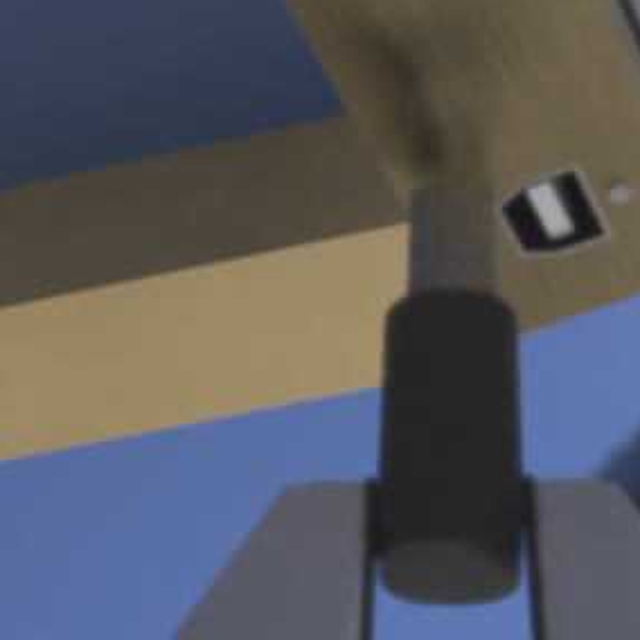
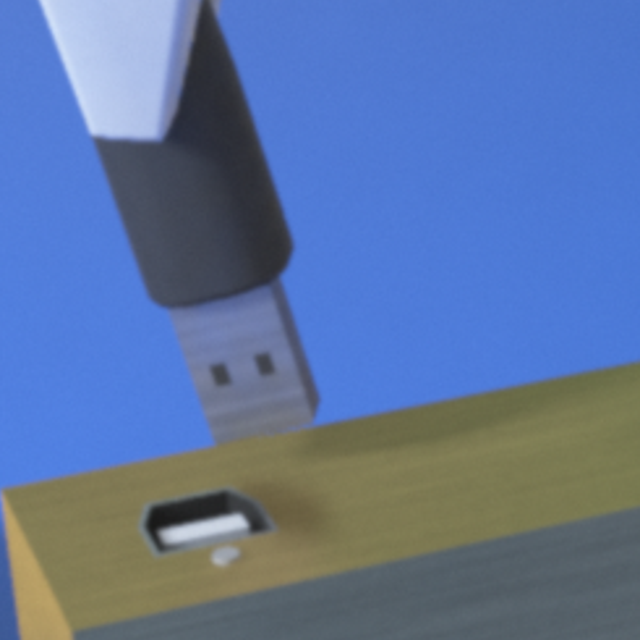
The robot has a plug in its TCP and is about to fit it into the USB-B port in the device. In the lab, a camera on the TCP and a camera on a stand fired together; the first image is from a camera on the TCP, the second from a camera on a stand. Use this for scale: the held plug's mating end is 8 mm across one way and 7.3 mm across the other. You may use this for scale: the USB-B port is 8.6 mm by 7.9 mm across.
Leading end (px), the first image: (451, 209)
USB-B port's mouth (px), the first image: (551, 216)
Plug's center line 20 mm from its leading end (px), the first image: (450, 411)
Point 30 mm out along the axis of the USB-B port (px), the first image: (589, 472)
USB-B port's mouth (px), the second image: (202, 519)
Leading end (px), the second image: (271, 417)
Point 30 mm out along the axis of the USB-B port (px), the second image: (163, 147)
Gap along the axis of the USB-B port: 4 mm
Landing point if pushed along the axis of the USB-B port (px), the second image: (275, 462)
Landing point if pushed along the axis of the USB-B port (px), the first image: (449, 181)

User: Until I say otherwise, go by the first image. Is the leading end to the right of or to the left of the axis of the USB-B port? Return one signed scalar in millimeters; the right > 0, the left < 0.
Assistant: -9

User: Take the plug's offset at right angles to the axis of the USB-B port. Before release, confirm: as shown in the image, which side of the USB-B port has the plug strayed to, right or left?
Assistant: Left

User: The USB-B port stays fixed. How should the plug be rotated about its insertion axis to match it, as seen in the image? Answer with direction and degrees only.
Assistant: counterclockwise 23 degrees

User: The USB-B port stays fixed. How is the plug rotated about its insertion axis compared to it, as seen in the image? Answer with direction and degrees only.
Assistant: clockwise 23 degrees

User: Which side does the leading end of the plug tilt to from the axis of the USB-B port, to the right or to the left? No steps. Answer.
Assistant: Right

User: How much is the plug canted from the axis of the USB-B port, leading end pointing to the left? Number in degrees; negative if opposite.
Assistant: -4

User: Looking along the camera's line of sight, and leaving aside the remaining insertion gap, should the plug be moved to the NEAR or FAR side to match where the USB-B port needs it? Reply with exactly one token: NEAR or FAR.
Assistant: FAR

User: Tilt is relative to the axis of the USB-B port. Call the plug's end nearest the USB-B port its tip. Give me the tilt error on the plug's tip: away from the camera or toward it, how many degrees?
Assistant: Toward the camera, 13°

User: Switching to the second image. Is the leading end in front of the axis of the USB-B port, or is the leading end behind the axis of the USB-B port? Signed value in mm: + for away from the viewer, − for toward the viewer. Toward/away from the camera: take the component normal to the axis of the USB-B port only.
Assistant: +8

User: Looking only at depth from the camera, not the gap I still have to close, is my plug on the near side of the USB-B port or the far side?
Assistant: It's on the far side.

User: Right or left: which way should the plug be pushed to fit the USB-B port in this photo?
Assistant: It should be pushed to the left.

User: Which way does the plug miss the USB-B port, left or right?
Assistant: right
